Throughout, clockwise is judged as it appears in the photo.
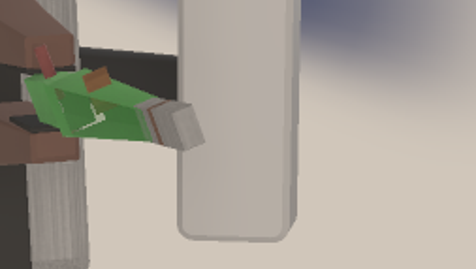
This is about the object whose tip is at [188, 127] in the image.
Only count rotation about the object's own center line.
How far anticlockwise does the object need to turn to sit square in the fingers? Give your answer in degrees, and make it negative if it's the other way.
-18

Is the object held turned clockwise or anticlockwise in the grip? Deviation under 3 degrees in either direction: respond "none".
anticlockwise
